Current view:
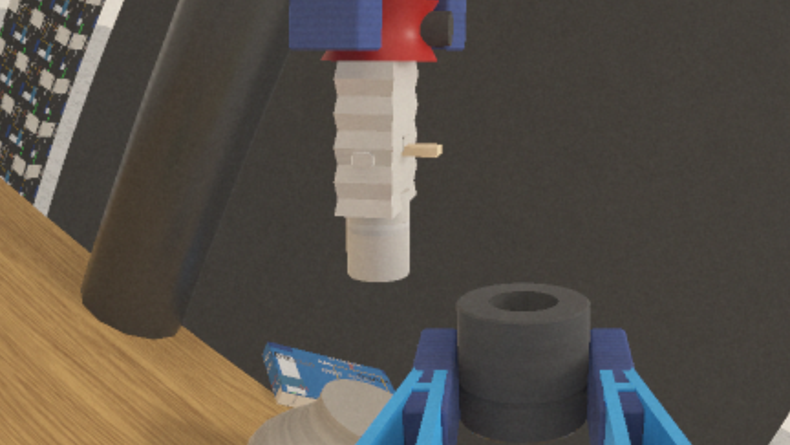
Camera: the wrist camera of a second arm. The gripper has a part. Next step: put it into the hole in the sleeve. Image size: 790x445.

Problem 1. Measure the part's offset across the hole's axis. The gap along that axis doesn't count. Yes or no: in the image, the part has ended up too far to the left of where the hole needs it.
Yes

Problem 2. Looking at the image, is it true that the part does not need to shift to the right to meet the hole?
No

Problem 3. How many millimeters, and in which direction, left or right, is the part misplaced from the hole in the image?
28 mm, left

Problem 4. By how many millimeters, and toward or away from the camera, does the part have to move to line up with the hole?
17 mm toward the camera.

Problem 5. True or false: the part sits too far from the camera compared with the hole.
True

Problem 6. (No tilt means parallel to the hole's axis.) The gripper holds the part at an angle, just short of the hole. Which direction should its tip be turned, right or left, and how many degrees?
Right, 2 degrees
